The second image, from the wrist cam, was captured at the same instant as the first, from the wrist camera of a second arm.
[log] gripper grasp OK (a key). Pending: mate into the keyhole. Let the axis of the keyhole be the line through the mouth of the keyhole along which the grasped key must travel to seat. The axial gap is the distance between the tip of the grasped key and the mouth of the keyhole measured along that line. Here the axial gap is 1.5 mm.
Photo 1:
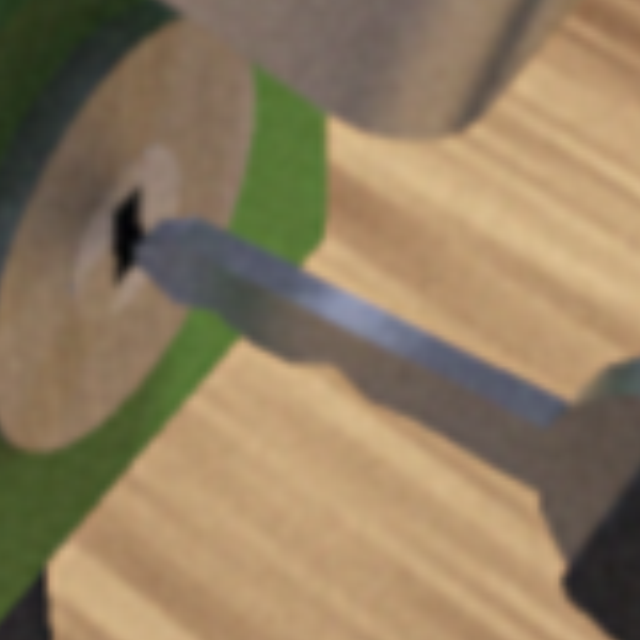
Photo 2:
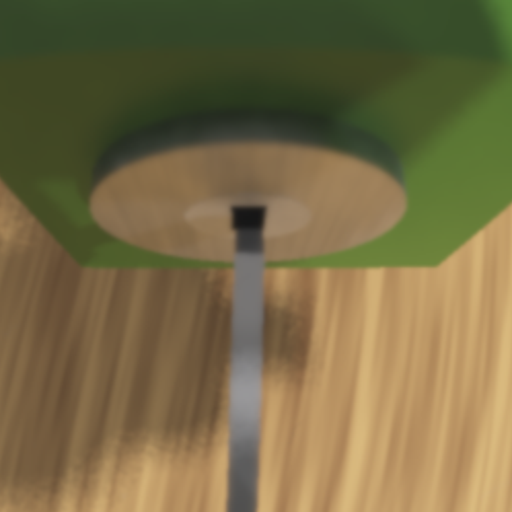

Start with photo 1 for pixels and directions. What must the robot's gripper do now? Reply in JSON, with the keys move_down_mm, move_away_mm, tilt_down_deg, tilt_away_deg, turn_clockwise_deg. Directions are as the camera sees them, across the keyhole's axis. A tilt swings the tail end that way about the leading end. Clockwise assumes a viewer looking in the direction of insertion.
{"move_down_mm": 0.2, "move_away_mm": 0.0, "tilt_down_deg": -1, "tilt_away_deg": 1, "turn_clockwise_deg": 0}
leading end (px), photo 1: (147, 242)
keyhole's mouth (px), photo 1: (127, 235)
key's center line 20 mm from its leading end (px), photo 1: (417, 378)
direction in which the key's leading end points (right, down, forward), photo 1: [-0.78, -0.39, 0.48]
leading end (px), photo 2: (249, 232)
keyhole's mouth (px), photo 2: (248, 218)
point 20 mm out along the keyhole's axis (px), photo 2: (249, 432)
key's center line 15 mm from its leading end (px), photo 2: (245, 392)
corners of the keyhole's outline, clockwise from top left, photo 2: (230, 204), (267, 204), (263, 230), (231, 230)
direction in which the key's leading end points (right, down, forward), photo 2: [0.03, -0.95, 0.30]
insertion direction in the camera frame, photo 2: [0.00, -0.95, 0.30]
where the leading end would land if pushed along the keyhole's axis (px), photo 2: (249, 217)
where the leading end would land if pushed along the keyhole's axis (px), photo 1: (128, 233)
